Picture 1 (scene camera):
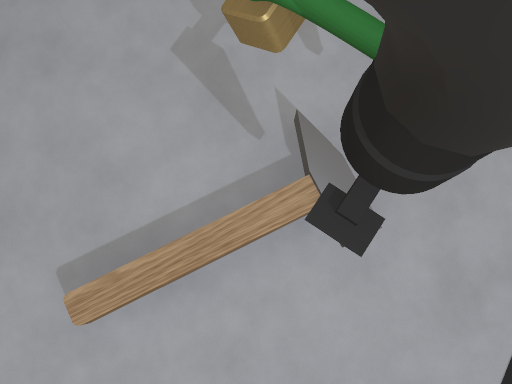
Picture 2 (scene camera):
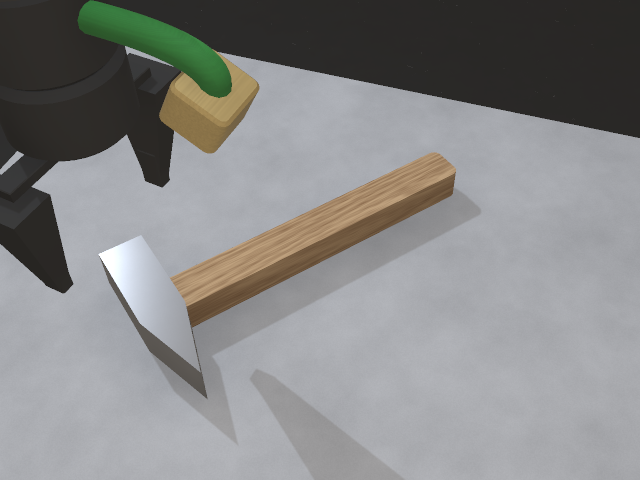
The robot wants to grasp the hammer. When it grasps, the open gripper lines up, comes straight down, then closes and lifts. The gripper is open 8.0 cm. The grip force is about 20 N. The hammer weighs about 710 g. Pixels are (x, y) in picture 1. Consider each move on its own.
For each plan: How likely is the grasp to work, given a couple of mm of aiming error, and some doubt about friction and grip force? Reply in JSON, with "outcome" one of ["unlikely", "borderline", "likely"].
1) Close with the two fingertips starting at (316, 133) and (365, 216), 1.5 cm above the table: {"outcome": "unlikely"}
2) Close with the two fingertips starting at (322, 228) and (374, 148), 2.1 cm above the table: {"outcome": "borderline"}
